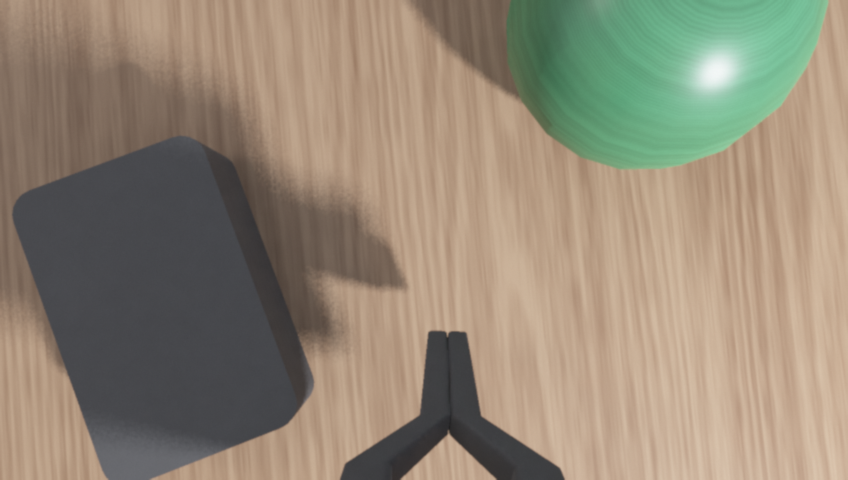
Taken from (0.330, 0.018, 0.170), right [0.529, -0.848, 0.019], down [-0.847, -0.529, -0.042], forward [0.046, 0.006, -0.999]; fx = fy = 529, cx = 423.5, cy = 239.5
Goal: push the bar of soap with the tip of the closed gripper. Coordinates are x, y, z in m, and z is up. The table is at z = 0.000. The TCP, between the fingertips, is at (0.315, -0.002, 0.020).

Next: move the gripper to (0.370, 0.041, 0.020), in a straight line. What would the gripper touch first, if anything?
Nothing
